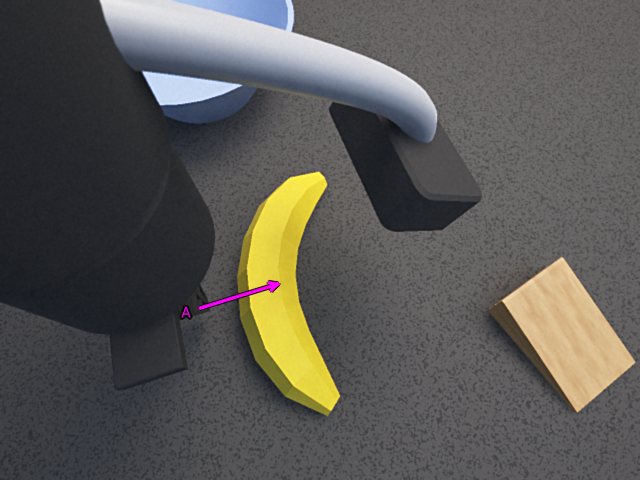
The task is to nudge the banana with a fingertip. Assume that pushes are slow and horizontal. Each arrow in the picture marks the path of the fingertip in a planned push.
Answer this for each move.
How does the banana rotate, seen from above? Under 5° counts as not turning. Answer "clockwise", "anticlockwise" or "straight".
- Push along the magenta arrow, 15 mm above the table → anticlockwise
